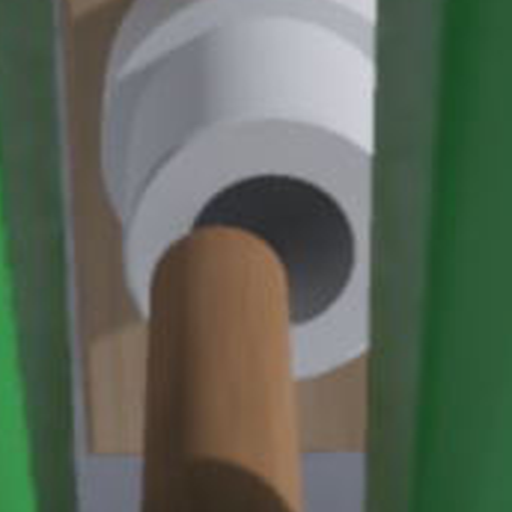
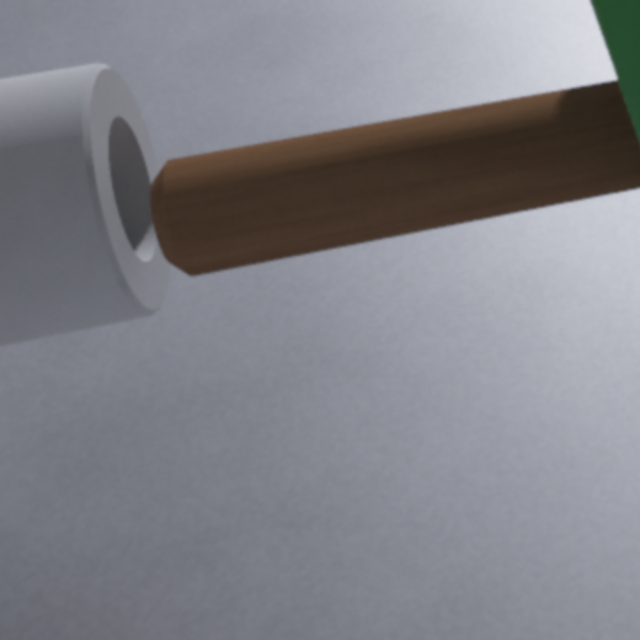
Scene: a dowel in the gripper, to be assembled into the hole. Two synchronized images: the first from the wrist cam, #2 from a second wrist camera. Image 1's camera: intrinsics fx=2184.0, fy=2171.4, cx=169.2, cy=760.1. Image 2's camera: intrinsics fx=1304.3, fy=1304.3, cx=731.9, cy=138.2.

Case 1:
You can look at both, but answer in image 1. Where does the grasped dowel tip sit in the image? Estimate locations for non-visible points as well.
(217, 282)
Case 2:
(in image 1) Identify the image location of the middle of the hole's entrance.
(270, 254)
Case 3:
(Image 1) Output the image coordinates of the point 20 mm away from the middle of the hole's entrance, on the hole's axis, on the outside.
(279, 409)
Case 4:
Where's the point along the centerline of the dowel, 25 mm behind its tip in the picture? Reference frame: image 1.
(220, 488)
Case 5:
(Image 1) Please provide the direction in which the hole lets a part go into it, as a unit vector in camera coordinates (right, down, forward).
[0.01, -0.62, 0.78]
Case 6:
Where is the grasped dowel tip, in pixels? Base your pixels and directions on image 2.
(163, 221)
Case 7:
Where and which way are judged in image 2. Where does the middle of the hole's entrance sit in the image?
(133, 188)
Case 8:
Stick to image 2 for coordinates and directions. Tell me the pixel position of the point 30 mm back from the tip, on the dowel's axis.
(576, 143)
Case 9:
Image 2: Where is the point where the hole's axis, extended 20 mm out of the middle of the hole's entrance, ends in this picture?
(410, 138)
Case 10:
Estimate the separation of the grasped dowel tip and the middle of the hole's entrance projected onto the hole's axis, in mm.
2 mm
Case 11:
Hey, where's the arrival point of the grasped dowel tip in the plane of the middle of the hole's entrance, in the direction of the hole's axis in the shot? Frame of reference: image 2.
(132, 227)
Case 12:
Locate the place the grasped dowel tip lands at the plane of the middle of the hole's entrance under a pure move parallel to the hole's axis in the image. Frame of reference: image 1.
(217, 267)
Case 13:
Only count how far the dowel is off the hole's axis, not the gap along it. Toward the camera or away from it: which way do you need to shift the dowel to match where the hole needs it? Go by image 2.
Away
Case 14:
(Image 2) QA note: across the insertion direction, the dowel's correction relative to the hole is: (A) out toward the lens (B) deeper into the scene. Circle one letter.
B
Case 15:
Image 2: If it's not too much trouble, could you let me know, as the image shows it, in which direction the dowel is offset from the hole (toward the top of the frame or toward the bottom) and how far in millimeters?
Toward the bottom of the frame, 3 mm
